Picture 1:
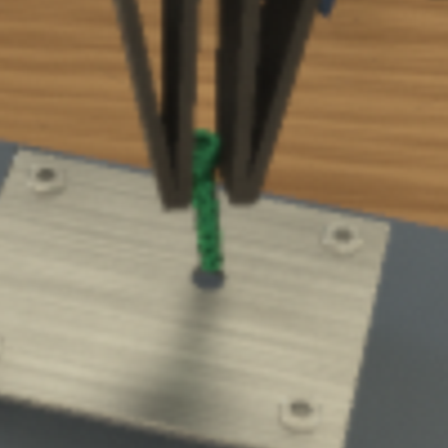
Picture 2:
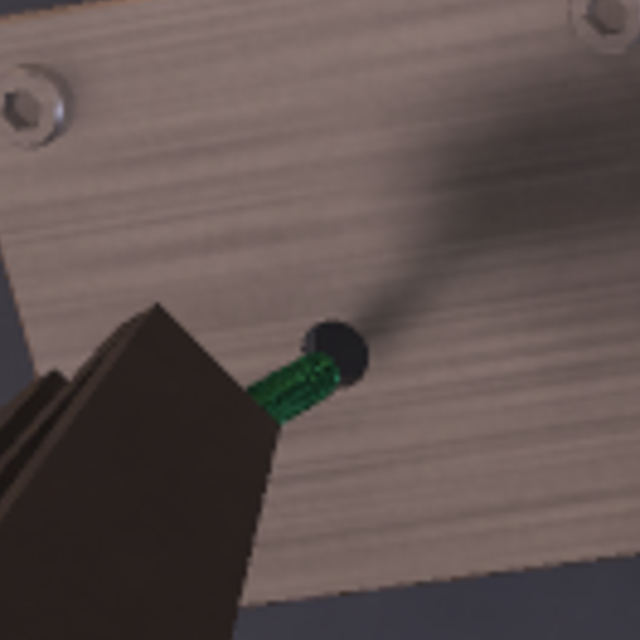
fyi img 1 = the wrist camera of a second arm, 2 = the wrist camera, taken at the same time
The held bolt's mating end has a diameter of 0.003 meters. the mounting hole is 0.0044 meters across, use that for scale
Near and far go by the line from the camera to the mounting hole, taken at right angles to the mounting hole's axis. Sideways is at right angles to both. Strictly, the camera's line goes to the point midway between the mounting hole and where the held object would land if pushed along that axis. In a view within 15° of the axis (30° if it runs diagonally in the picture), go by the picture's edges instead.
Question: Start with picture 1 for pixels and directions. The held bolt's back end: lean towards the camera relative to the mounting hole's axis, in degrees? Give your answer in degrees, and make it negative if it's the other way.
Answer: 7

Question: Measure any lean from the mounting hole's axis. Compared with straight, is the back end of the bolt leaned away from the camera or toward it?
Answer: Toward the camera

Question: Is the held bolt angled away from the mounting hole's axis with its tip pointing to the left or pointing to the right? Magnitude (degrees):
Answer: 7 deg right
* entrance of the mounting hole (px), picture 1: (208,277)
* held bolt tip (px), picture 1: (211,263)
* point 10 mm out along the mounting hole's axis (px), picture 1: (214,221)
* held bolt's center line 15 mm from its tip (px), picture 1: (204,186)
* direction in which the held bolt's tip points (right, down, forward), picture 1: [0.09, 0.54, 0.84]
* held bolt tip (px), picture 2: (317,375)
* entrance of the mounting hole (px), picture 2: (335,354)
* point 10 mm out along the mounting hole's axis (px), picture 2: (252,419)
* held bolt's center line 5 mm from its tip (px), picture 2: (281,396)
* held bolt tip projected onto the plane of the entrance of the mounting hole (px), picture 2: (335,361)
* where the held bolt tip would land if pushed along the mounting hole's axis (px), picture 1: (210,275)
